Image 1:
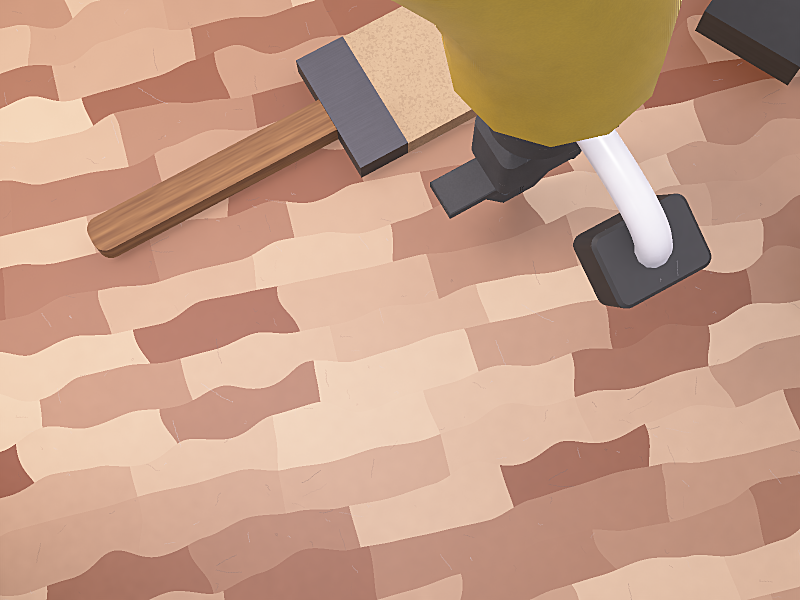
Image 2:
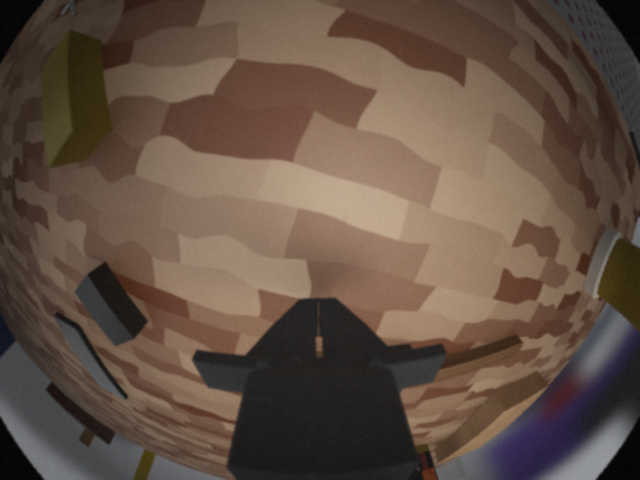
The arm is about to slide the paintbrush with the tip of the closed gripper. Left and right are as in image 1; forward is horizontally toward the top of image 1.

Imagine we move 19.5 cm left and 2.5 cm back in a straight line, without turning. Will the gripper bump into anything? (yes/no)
yes
